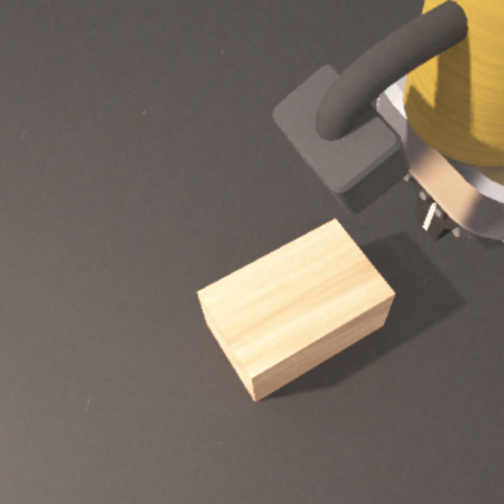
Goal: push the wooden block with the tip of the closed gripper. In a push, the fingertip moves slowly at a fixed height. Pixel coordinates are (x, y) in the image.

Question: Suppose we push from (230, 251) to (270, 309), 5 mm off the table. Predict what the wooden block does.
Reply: It slides, and turns counterclockwise by about 15° (seen from above).
